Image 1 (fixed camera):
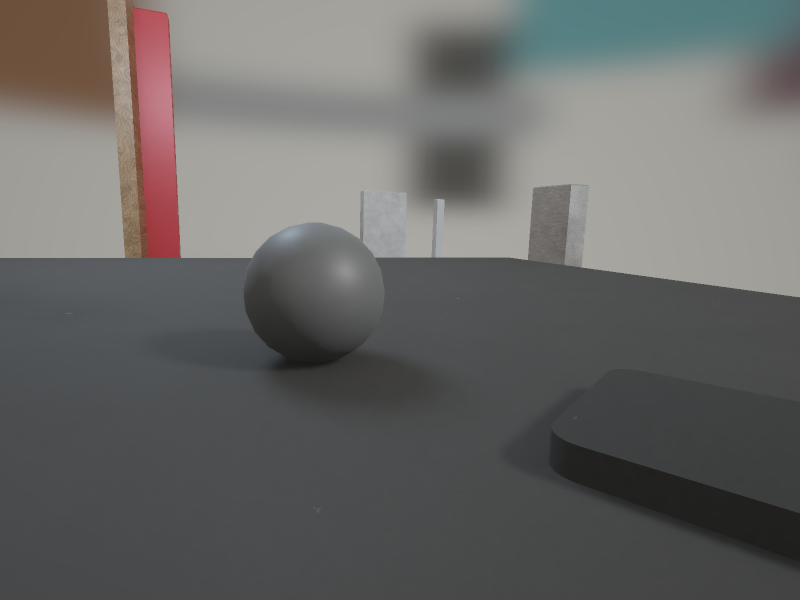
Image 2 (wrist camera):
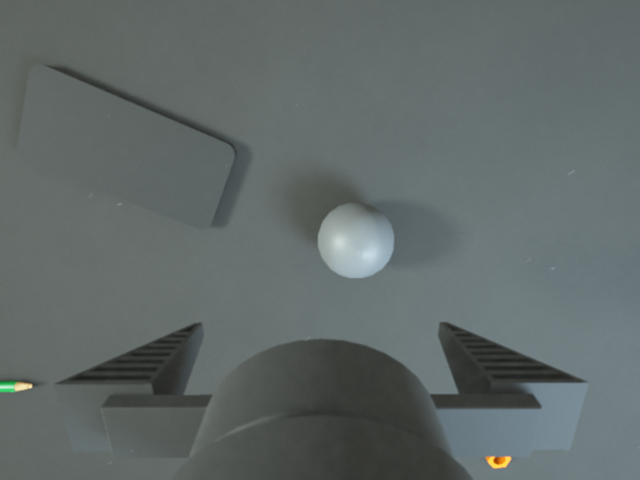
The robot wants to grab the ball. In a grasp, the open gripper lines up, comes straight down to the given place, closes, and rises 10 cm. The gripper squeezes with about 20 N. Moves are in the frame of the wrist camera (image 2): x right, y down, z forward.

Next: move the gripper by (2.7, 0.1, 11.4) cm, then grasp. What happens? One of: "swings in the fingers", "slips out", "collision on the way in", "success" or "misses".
misses

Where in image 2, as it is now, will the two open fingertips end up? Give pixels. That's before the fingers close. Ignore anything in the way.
(288, 295) and (427, 294)
